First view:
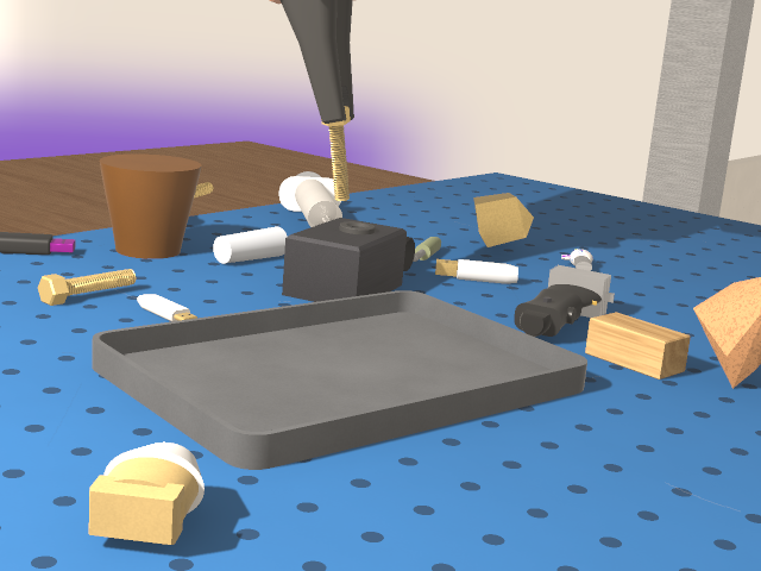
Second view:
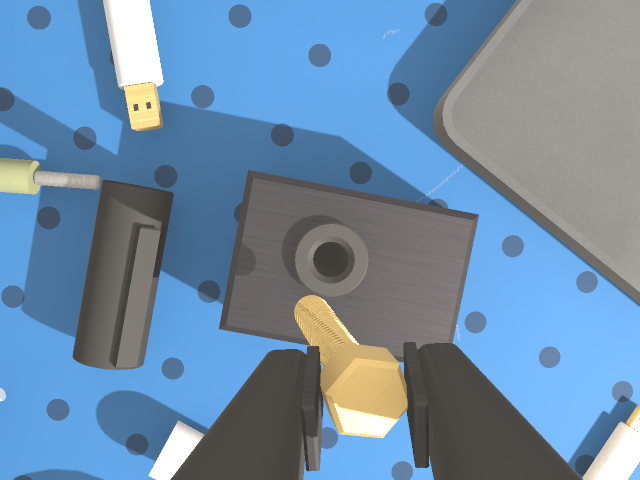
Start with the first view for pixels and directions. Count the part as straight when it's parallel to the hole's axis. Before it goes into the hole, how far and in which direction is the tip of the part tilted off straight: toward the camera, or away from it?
8° away from the camera
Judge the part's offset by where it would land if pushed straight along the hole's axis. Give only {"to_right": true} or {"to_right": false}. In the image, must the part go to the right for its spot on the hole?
{"to_right": true}
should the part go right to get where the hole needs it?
yes
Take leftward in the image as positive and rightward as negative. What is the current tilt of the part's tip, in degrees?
-9°
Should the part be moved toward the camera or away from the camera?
toward the camera
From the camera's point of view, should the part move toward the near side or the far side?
Toward the near side.
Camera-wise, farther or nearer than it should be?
Farther
